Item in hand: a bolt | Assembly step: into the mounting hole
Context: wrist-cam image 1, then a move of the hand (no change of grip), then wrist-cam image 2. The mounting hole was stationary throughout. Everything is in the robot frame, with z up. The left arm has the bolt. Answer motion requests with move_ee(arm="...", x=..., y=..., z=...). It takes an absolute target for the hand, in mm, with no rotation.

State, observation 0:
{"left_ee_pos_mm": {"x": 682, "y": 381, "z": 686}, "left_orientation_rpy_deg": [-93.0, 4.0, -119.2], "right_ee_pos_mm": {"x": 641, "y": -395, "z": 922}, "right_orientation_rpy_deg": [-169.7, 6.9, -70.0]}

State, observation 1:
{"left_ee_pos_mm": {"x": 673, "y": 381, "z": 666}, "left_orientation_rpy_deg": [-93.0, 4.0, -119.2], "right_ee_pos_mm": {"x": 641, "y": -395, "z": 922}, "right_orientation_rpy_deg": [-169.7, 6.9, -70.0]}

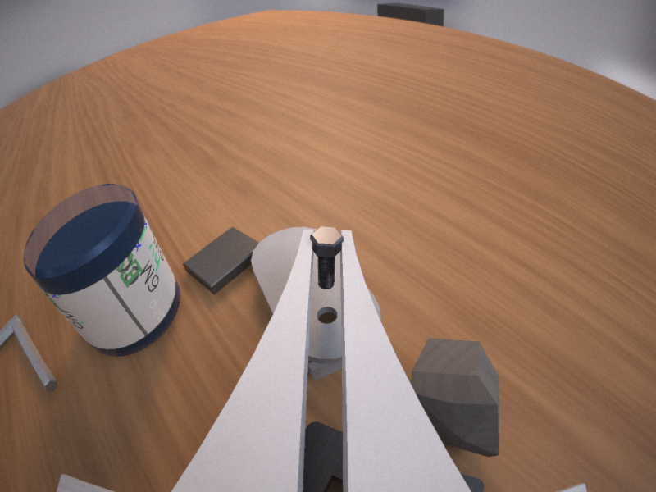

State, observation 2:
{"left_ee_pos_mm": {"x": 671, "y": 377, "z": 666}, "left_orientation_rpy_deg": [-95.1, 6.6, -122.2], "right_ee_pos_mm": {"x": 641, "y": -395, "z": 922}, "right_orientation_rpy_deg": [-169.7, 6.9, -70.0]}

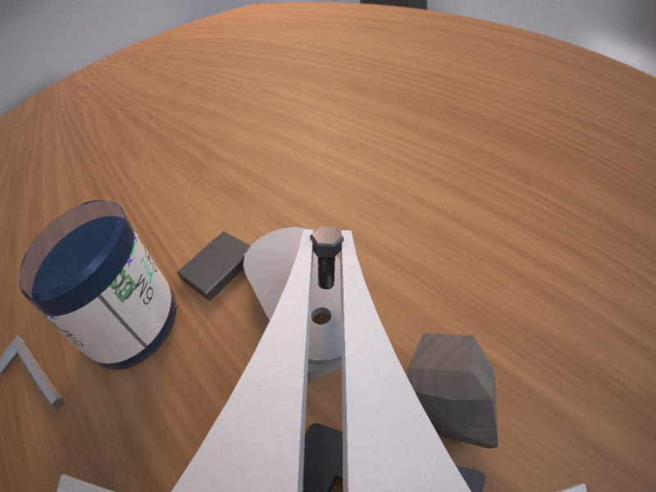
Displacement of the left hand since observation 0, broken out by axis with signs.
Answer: {"x": -11, "y": -4, "z": -20}
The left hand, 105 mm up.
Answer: move_ee(arm="left", x=671, y=377, z=771)
